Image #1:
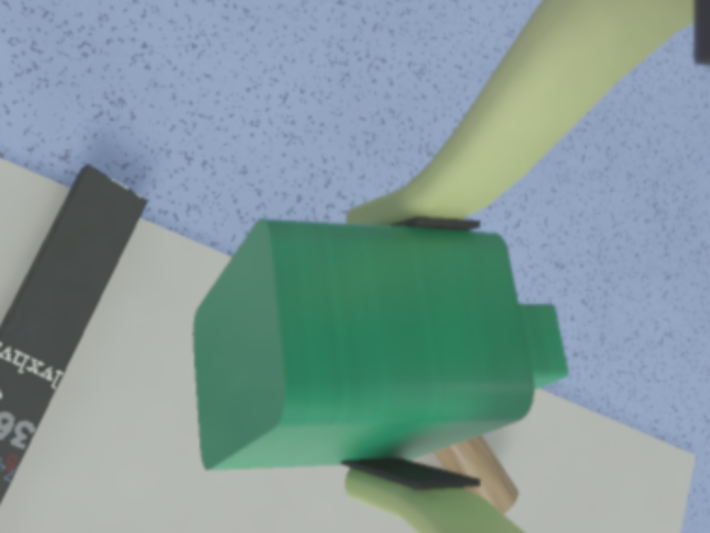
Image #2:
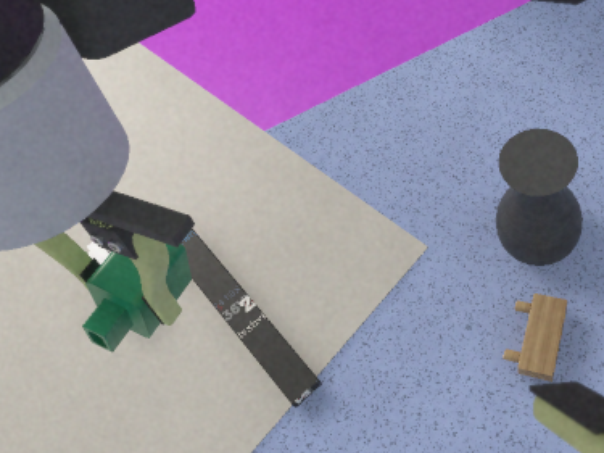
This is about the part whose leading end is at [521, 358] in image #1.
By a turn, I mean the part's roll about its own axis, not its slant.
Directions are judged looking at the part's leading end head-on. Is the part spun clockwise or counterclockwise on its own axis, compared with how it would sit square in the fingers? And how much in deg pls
clockwise, 17°

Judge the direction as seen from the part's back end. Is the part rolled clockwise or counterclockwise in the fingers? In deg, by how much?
counterclockwise, 17°
